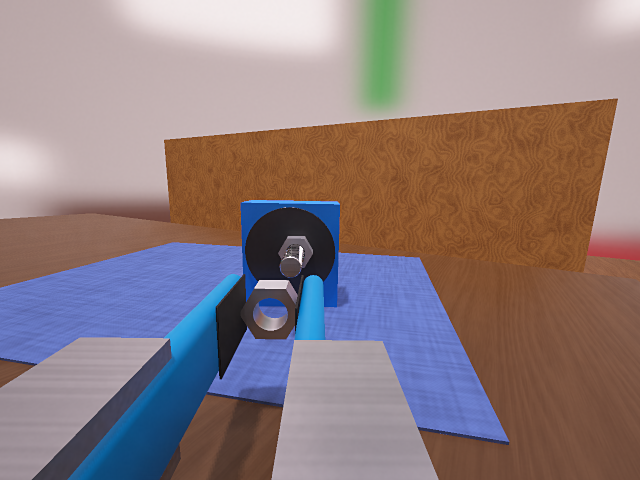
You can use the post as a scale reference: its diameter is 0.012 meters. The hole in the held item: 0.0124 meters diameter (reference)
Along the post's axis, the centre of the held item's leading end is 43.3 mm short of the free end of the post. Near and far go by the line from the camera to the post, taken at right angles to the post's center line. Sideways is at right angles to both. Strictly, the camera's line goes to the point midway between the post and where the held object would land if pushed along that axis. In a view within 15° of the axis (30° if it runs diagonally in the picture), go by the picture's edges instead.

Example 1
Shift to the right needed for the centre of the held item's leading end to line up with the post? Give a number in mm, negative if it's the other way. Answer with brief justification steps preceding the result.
Leading end at (274, 303), post at (290, 267)
Gap along the axis ≈ 43.3 mm
Pushed straight on, it lands at (286, 272)
Its miss has a component of 2.1 px to the left
Scale that way ≈ 1.89 px/mm
Offset = 2.1 / 1.89 = 1.1 mm
So: 1.1
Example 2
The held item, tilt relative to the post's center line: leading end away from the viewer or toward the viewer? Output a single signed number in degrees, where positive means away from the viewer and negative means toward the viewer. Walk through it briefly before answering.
If it were straight, the held item would be seen about 24° from end-on
It's seen about 24° from end-on
Its tail end leans 24 - 24 = 0°
So: 0
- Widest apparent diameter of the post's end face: 22 px
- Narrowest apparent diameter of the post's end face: 21 px
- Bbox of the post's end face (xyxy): [279, 256, 301, 277]
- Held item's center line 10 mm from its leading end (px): (270, 314)
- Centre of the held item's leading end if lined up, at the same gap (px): (279, 297)
